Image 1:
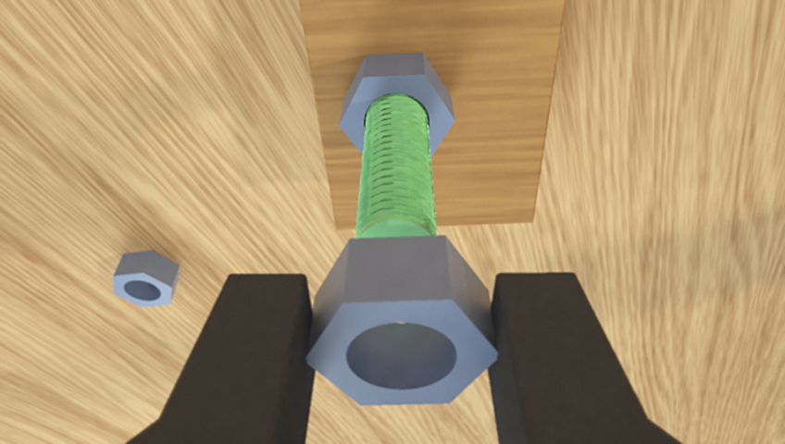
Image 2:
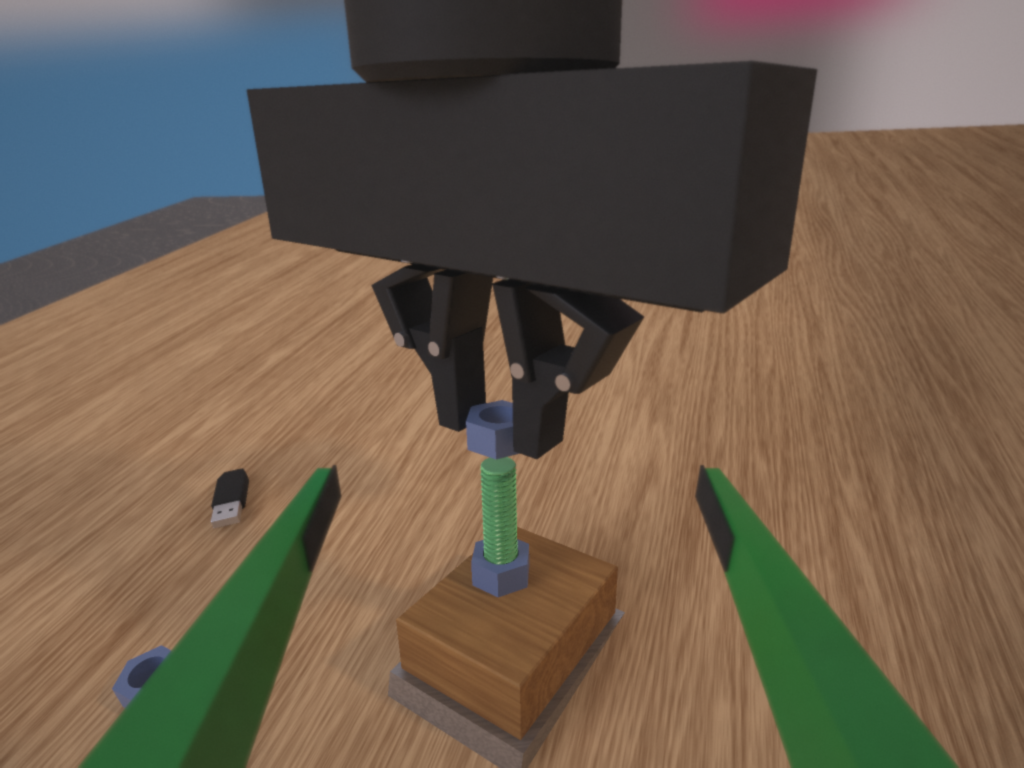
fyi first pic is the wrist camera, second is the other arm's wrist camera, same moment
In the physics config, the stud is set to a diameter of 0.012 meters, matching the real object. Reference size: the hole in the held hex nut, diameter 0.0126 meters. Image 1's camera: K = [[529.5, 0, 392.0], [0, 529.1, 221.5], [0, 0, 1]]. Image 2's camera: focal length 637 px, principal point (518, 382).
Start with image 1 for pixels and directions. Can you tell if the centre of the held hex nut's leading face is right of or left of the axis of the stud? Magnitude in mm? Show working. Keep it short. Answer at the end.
Leading end at (401, 291), stud at (396, 250)
Gap along the axis ≈ 7.9 mm
Pushed straight on, it lands at (400, 249)
Its miss has a component of 4.7 px right
Scale that way ≈ 7.18 px/mm
Offset = 4.7 / 7.18 = 0.7 mm
Final answer: 0.7 mm right
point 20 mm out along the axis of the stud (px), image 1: (395, 373)
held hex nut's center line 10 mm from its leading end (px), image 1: (401, 356)
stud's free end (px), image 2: (498, 464)
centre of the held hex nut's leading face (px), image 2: (499, 442)
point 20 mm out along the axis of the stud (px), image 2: (496, 408)
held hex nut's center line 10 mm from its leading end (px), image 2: (498, 415)
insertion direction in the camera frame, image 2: [0.01, 0.92, 0.39]
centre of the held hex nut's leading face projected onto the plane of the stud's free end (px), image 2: (500, 464)
